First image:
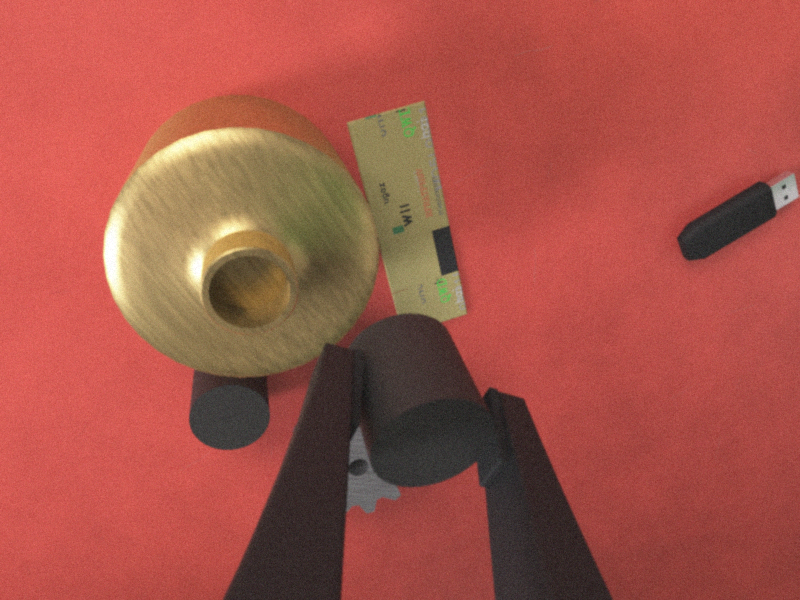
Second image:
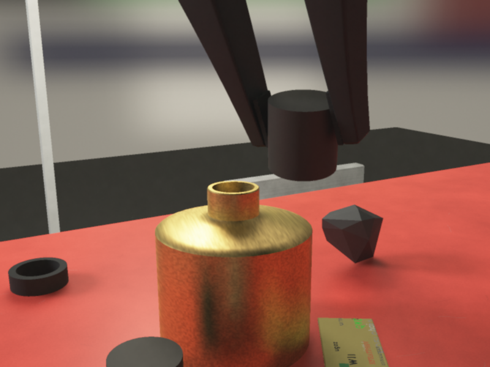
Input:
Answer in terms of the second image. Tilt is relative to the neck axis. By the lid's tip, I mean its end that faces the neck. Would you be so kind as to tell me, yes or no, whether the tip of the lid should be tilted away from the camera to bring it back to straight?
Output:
No
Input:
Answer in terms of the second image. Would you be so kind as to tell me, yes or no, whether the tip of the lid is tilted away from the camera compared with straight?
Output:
Yes
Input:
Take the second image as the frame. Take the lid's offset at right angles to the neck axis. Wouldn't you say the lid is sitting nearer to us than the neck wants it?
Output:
Yes
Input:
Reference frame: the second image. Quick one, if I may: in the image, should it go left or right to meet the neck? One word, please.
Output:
left
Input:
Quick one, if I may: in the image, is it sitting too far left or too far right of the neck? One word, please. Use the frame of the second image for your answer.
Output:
right
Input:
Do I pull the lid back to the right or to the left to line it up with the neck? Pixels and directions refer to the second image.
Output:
left
